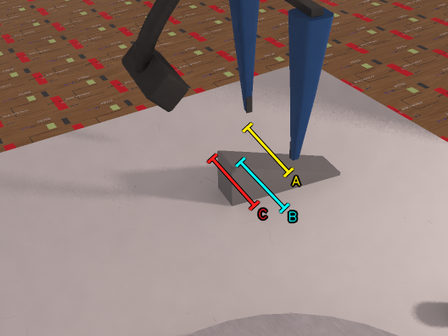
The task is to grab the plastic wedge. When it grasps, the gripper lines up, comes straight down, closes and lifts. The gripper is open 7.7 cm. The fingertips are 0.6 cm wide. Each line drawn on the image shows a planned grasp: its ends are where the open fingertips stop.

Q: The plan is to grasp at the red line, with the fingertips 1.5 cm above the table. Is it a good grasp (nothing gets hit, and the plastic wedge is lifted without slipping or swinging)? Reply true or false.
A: true
